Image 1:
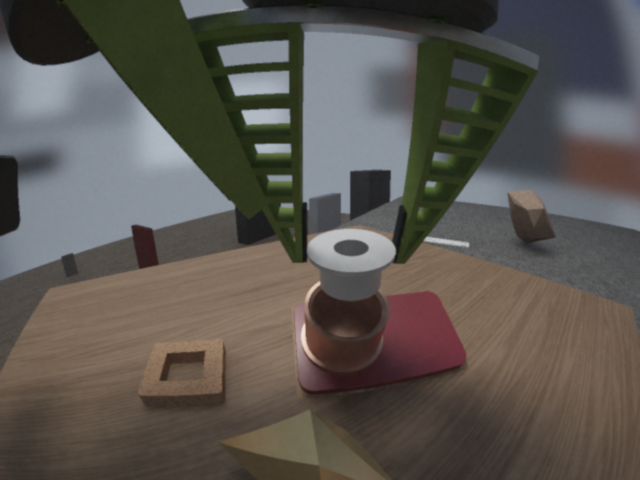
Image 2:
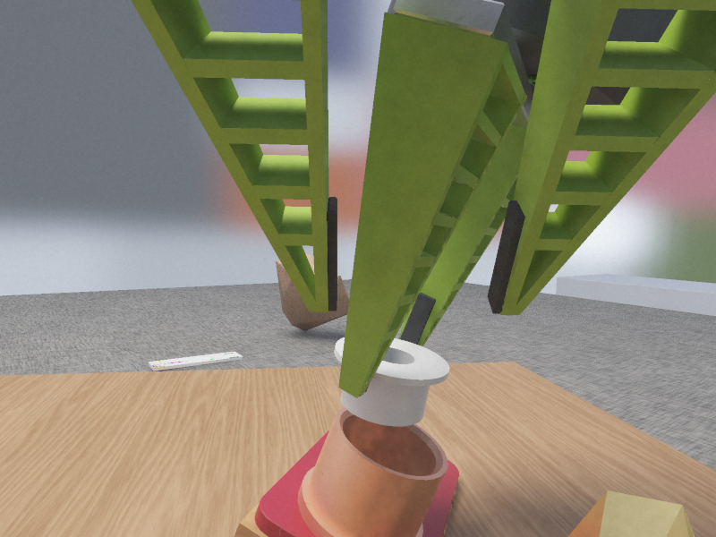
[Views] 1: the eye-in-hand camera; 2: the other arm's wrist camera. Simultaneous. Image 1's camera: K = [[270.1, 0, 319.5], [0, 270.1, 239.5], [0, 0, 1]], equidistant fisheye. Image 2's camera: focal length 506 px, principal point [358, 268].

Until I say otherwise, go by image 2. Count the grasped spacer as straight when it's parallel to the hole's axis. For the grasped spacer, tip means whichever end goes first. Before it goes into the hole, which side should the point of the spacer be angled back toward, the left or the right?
It should be angled back toward the left.
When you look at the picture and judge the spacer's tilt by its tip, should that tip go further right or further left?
The tip should go further left.
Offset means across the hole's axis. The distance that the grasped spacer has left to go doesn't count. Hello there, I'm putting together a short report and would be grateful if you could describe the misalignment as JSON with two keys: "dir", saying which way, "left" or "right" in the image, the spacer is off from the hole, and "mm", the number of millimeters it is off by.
{"dir": "left", "mm": 7.1}
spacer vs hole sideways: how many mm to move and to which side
7.1 mm, right
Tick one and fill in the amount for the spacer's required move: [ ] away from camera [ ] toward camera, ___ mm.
Toward camera, 2.6 mm
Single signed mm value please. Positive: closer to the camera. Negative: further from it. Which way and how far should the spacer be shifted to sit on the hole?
2.6
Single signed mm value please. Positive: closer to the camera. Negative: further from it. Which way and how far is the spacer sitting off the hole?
-2.6
